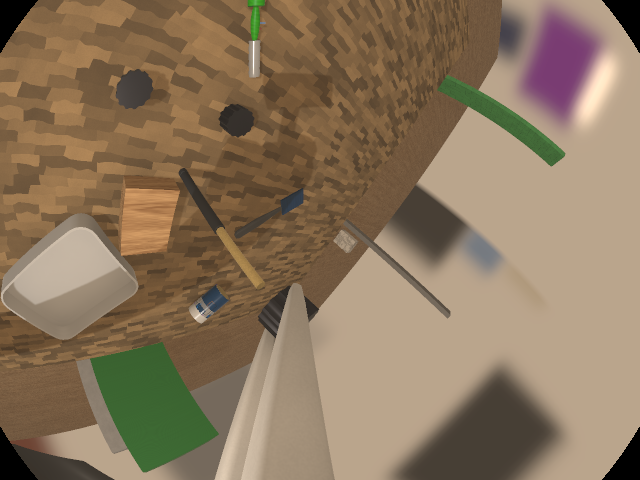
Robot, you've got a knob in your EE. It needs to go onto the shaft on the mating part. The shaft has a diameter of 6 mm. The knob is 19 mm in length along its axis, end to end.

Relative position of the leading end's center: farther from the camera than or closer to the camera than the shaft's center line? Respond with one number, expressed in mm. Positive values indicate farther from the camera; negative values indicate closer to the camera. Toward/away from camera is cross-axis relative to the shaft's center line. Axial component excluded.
-1.8
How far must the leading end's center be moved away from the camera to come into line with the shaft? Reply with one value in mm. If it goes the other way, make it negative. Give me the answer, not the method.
+1.8
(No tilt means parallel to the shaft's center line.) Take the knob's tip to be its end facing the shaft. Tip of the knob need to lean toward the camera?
No
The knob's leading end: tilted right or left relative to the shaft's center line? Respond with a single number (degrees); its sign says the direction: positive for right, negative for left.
-5.5
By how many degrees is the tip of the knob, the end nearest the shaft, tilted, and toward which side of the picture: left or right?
5.5° to the left
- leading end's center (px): [276, 303]
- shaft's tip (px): [261, 285]
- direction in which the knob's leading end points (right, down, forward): [-0.74, -0.62, 0.27]
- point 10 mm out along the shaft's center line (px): [271, 298]
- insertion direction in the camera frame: [-0.67, -0.63, 0.39]
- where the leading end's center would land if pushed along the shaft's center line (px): [260, 284]
